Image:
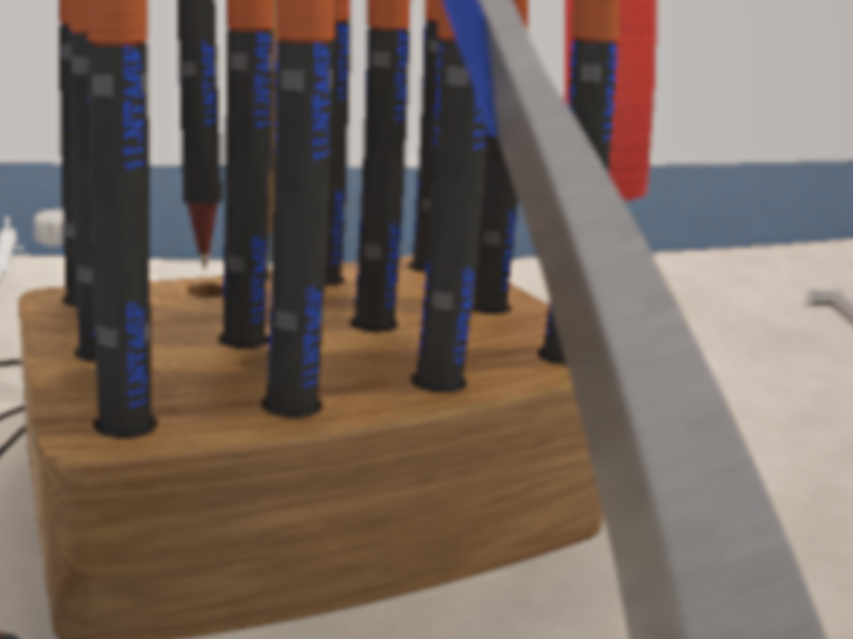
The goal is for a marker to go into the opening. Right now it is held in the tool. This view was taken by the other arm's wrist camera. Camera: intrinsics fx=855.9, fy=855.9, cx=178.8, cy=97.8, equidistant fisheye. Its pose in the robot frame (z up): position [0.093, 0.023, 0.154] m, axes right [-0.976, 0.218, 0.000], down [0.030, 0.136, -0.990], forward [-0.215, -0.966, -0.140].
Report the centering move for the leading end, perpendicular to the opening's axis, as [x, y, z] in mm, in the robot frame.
[-3.0, -6.7, 0.0]

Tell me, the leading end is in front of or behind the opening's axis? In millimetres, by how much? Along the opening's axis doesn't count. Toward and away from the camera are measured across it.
Hard to tell from this view: probably between 12.0 mm in front and 0.0 mm. A closer look or another angle would help.

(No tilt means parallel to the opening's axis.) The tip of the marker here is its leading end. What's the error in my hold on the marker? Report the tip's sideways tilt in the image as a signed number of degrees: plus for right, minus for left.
2°

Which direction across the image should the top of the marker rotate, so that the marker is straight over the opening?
Right

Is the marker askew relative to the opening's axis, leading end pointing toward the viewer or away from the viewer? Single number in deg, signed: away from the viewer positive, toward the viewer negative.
-8

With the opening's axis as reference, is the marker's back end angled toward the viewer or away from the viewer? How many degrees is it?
Away, 8°

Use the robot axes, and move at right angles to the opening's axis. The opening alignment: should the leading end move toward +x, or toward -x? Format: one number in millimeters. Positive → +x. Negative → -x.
-3.0

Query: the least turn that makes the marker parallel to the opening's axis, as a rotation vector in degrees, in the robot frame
[-8, 0, 0]

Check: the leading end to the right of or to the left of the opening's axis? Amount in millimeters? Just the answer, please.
Left, 1.3 mm

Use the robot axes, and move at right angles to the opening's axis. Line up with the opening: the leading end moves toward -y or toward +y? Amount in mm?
-y, 6.7 mm
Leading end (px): (204, 270)
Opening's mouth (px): (208, 289)
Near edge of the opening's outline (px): (208, 297)
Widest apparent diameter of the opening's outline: 44 px
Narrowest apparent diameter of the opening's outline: 16 px
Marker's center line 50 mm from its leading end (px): (199, 108)
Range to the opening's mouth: 27.6 cm
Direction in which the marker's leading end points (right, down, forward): [0.03, 1.00, 0.00]
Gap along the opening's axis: 9.1 mm
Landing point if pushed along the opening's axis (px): (204, 297)
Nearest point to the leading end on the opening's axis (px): (208, 263)
